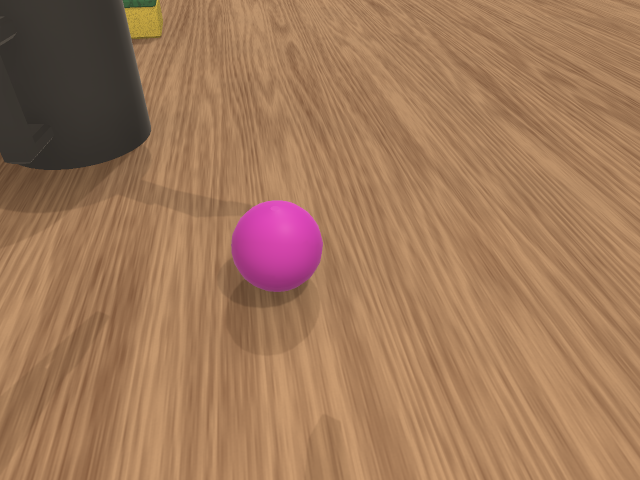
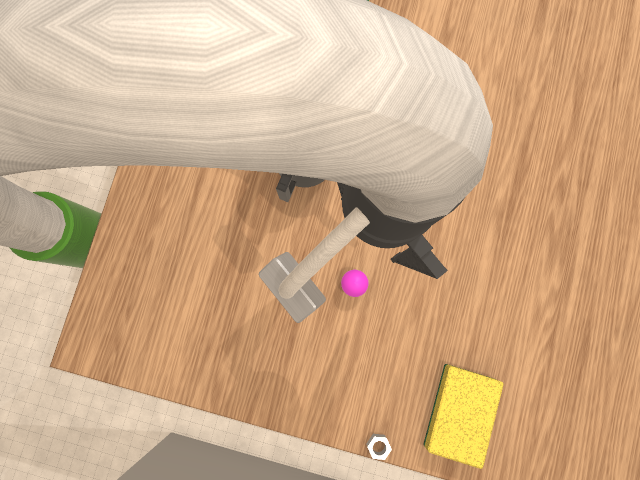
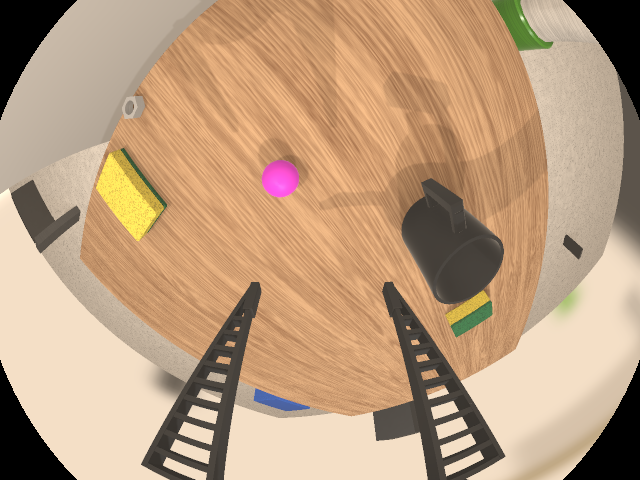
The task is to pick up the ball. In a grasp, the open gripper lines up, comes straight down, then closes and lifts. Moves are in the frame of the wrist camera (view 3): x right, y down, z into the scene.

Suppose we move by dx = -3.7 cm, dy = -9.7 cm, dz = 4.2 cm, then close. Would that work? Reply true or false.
false
